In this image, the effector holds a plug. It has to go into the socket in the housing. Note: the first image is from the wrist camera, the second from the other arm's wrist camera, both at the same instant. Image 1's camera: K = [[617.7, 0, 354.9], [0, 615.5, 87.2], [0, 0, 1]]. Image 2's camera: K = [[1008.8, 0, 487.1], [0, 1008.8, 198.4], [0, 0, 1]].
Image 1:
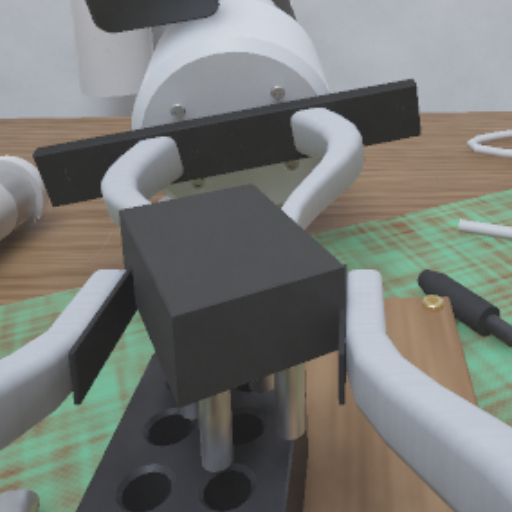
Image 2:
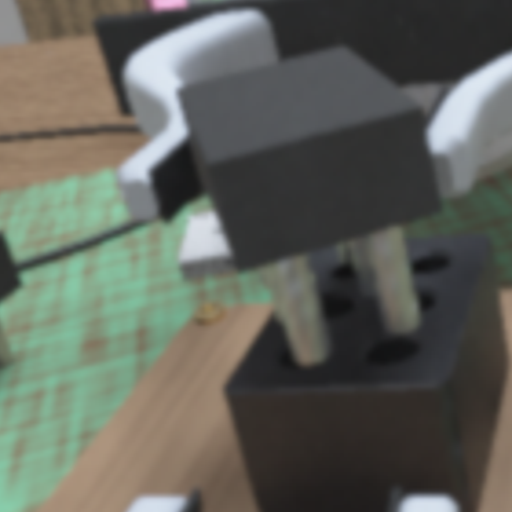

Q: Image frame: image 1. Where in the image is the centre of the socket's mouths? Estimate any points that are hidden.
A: (205, 425)
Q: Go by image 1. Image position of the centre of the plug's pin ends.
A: (229, 396)
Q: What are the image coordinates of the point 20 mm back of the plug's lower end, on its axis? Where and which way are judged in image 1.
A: (224, 291)
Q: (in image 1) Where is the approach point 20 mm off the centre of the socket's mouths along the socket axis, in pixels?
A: (196, 319)
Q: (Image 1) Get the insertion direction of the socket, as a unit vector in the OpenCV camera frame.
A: [0.02, 0.97, 0.22]
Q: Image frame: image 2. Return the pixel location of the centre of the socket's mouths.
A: (370, 303)
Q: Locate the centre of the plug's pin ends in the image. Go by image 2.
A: (336, 300)
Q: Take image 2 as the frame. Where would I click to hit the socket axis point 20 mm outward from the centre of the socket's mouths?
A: (343, 174)
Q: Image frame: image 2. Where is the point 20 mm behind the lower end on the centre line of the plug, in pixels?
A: (304, 168)
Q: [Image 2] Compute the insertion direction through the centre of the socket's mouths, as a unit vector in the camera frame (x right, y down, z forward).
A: [0.14, 0.91, 0.39]
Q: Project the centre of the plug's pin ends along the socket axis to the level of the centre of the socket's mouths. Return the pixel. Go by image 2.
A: (340, 317)
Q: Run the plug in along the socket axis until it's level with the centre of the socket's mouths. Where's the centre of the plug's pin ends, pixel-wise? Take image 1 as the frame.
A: (230, 409)
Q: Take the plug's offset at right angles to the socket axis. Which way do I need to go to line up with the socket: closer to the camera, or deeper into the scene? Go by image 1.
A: Closer to the camera.
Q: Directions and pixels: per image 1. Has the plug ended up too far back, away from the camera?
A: Yes
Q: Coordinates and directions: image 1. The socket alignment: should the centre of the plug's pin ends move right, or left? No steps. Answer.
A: left
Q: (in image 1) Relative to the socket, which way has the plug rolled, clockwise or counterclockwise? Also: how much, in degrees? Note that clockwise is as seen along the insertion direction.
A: 30 degrees counterclockwise
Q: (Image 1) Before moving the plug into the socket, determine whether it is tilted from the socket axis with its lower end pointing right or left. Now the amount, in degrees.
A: 1 degree left
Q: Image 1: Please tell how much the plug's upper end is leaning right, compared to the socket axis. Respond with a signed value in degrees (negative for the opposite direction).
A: 1
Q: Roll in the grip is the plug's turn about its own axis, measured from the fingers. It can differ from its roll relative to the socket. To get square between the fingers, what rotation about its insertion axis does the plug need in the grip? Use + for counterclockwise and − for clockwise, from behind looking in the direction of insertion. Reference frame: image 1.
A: -30°
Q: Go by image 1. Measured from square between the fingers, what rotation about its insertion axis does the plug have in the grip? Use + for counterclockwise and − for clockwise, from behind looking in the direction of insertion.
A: 30°
